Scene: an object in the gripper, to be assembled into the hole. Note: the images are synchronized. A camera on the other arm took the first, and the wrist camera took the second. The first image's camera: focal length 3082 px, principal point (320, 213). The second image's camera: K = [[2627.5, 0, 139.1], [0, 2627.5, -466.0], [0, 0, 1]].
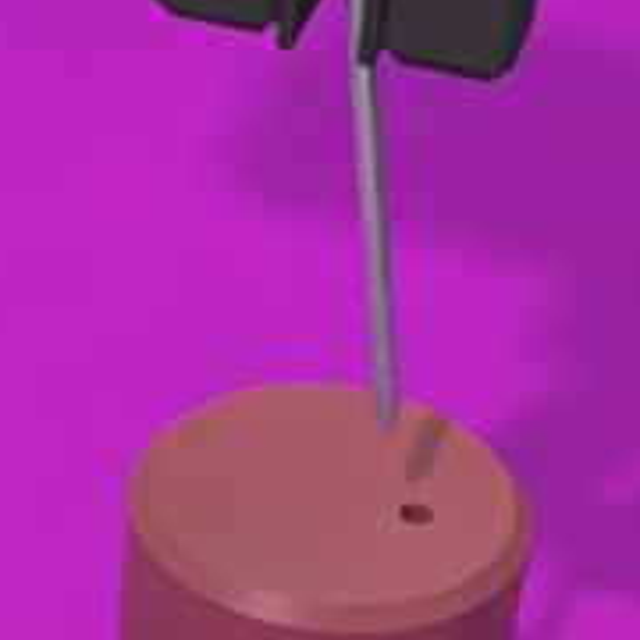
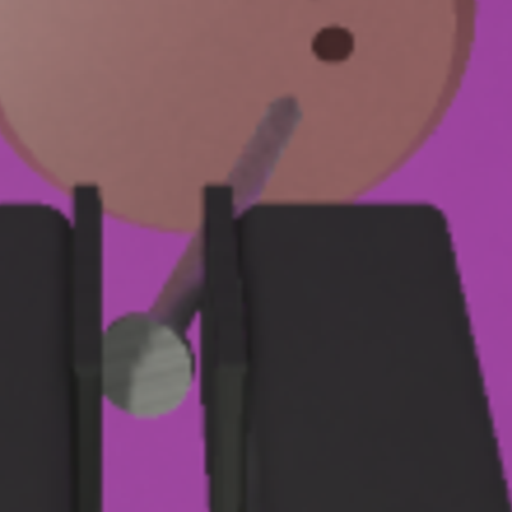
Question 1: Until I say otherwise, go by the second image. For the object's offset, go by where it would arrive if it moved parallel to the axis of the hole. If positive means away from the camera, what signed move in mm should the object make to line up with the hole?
+1 mm
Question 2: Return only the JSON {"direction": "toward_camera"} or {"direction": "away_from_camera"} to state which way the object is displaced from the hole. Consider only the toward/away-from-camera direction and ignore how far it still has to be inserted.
{"direction": "toward_camera"}
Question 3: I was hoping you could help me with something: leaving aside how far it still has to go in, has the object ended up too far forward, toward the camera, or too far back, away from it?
forward
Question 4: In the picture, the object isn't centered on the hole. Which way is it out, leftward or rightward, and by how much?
Leftward, 3 mm
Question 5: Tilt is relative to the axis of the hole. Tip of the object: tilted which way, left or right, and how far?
11° to the right
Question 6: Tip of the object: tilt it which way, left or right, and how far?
11° to the left
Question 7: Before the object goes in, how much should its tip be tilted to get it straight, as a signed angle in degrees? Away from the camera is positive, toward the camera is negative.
-18°
